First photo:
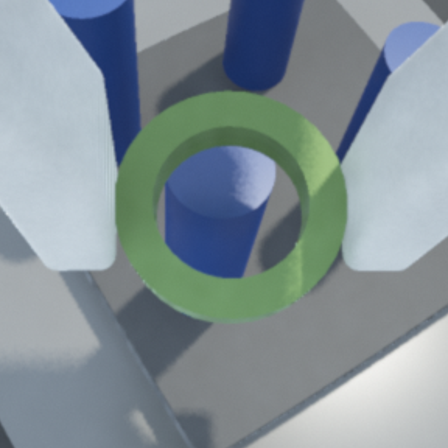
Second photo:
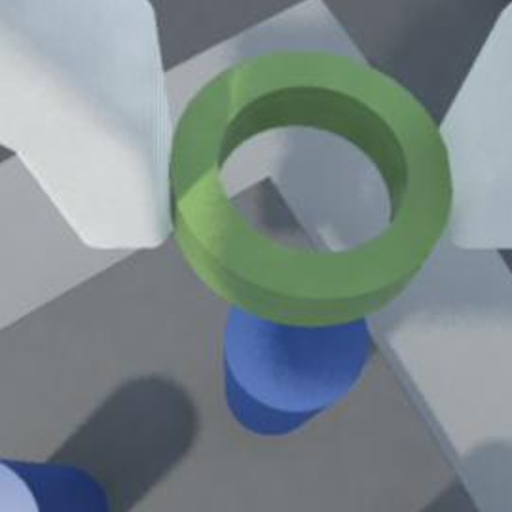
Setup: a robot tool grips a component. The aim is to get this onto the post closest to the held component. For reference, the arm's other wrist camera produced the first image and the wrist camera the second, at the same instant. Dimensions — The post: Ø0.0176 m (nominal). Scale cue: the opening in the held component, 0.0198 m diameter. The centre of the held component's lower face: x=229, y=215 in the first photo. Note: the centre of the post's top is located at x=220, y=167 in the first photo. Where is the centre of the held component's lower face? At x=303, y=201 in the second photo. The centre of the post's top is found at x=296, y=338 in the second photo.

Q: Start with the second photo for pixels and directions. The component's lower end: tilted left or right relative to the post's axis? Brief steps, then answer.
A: Lower end at x=303, y=201
10 mm back along its center line: x=317, y=154
If it were straight, that would be at x=311, y=170
The difference has a component of 6.4 px right
At about 9.95 px/mm, that's 6.4 / 9.95 = 0.6 mm
Its tail end leans asin(0.6 / 10) = 3° that way, so its lower end points left
Answer: left
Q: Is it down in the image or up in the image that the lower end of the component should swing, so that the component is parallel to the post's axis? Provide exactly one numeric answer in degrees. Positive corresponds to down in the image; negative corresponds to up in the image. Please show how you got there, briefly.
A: Lower end at x=303, y=201
10 mm back along its center line: x=317, y=154
If it were straight, that would be at x=311, y=170
The difference has a component of 16.2 px up in the image
At about 9.35 px/mm, that's 16.2 / 9.35 = 1.7 mm
Its tail end leans asin(1.7 / 10) = 10° that way, so its lower end points down in the image
Answer: -10
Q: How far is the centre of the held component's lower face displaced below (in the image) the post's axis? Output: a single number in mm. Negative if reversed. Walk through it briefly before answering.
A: Lower end at x=303, y=201, post at x=296, y=338
Gap along the axis ≈ 12.1 mm
Pushed straight on, it lands at x=295, y=231
Its miss has a component of 107.1 px up in the image
Scale that way ≈ 8.01 px/mm
Offset = 107.1 / 8.01 = 13.4 mm
Answer: -13.4
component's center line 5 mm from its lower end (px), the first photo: x=230, y=206
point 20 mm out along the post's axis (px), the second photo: x=312, y=306
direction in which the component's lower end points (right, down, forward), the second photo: [-0.06, 0.40, 0.91]
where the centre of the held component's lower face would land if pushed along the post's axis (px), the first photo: x=222, y=246
